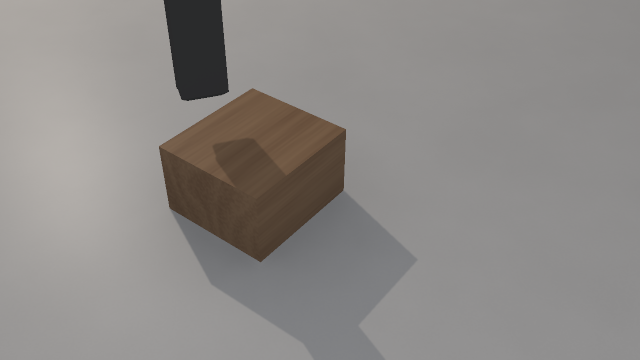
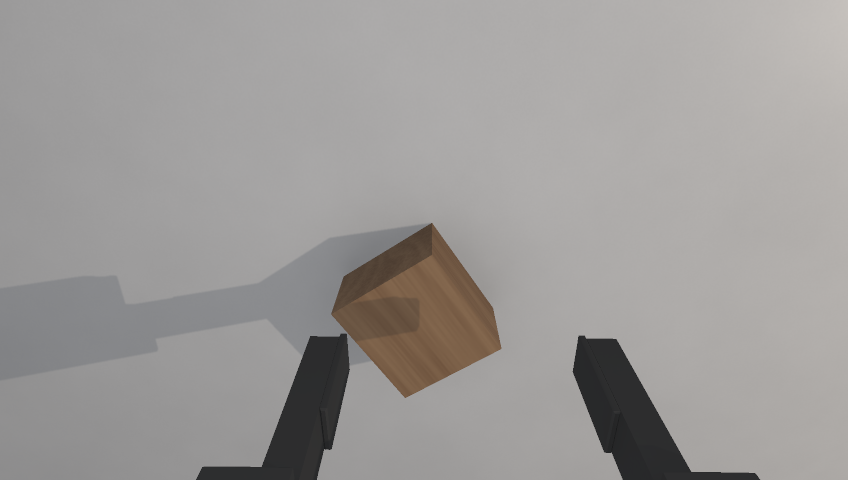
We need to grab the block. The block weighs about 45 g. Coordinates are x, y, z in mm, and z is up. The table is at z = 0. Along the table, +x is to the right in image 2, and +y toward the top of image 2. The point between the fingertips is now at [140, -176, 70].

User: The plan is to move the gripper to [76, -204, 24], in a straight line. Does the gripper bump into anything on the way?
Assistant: Yes.
